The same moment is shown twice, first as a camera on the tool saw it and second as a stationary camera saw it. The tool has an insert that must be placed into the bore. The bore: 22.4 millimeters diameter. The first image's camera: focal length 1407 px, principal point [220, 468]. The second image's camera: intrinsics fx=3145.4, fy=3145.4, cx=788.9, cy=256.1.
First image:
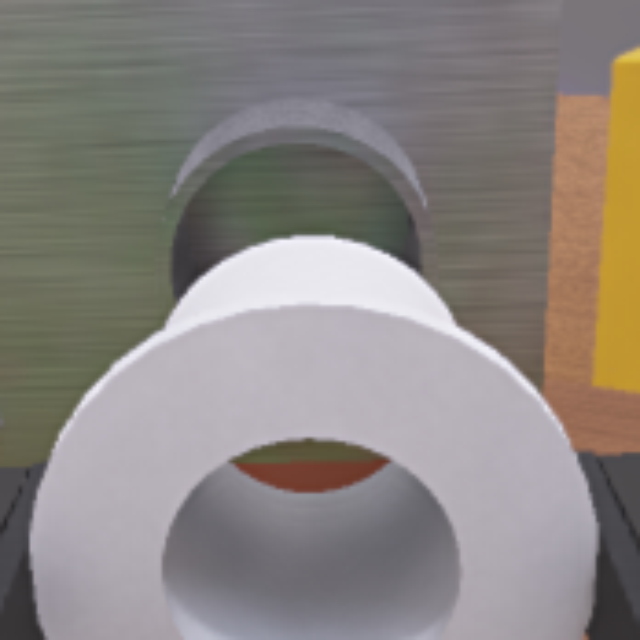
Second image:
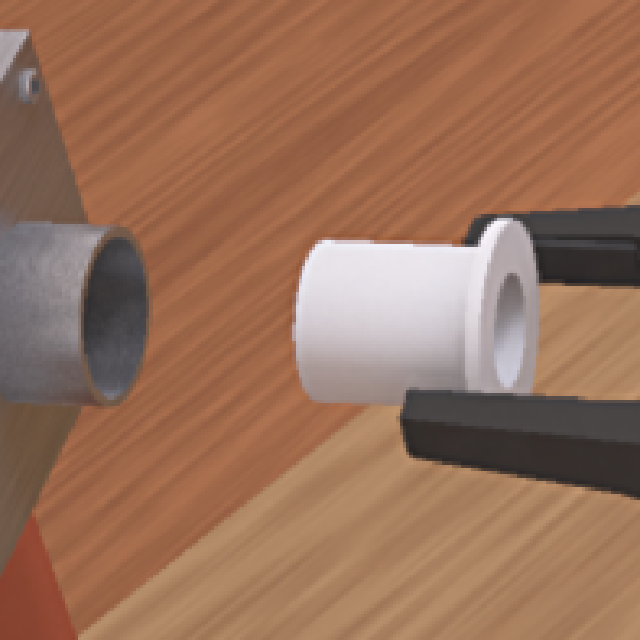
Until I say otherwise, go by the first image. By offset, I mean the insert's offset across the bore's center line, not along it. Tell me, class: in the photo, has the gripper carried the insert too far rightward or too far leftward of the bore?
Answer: It has carried it too far rightward.
